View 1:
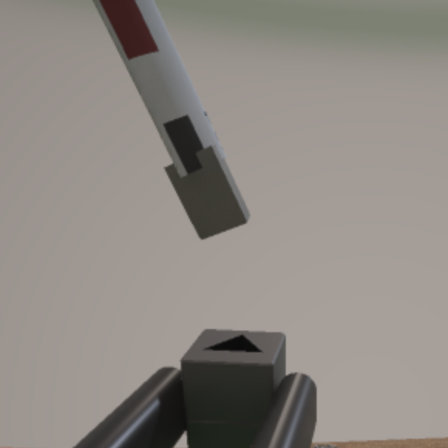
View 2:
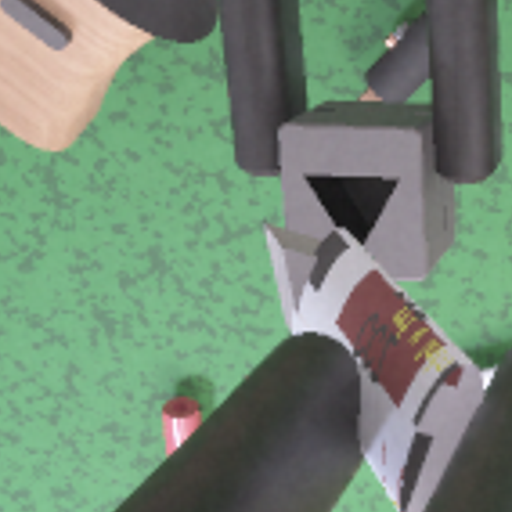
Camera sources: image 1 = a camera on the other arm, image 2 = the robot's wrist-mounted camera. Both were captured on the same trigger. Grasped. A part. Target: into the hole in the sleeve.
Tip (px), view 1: [233, 226]
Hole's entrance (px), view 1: [235, 345]
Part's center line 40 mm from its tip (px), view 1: [136, 24]
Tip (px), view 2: [304, 265]
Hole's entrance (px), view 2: [353, 204]
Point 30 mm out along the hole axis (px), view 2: [293, 254]
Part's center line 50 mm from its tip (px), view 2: [389, 376]
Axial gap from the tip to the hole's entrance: 25.9 mm
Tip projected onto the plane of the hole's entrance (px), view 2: [354, 221]
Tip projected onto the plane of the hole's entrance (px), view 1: [238, 341]
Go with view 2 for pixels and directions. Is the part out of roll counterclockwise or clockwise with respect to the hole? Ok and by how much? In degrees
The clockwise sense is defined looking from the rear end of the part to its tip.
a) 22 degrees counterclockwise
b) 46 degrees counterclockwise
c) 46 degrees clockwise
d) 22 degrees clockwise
d
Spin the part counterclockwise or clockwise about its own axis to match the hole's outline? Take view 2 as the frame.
Counterclockwise
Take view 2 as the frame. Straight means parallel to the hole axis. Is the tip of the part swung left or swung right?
It's swung left.
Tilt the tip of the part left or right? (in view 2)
Right
